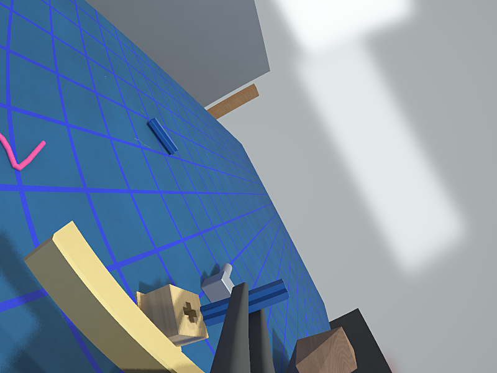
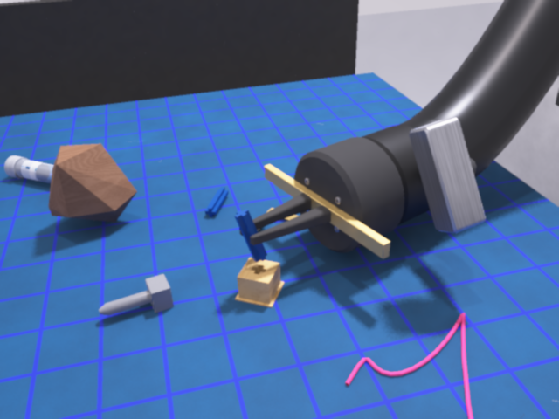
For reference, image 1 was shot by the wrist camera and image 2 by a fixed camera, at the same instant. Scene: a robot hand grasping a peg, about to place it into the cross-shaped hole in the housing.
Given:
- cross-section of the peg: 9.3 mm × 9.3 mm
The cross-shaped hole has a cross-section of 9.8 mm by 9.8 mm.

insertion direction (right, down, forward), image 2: [0.03, 0.84, 0.54]
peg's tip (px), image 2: (261, 258)
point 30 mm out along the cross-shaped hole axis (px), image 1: (249, 288)
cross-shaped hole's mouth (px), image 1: (190, 312)
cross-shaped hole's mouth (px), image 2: (258, 269)

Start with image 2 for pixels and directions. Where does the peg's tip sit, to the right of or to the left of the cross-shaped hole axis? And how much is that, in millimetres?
right, 2.0 mm

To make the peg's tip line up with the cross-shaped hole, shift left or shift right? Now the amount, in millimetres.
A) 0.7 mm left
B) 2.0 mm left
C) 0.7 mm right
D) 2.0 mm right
B

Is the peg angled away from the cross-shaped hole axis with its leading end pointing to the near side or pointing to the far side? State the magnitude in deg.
near side, 5 degrees

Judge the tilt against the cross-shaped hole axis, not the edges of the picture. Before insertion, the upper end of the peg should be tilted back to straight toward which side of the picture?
Right
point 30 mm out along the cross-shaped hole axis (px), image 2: (256, 233)
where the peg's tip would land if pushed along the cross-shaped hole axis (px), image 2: (261, 265)
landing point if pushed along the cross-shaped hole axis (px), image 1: (191, 321)

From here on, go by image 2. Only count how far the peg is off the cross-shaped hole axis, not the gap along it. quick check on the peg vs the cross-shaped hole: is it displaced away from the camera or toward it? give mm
away from the camera, 3.8 mm
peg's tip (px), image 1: (203, 316)
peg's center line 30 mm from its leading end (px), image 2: (245, 221)
